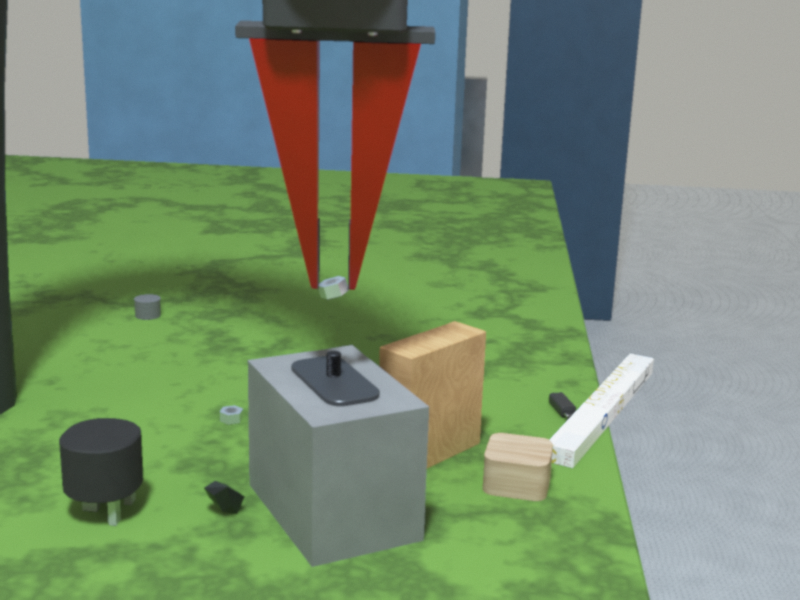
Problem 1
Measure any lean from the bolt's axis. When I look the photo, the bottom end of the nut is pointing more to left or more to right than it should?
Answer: right
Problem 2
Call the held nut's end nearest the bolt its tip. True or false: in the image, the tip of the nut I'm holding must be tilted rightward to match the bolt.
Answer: False
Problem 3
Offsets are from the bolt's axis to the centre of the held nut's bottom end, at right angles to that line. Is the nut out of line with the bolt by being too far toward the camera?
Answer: No
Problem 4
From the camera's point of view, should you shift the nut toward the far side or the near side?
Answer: The near side
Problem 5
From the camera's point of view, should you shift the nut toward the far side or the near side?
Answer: The near side
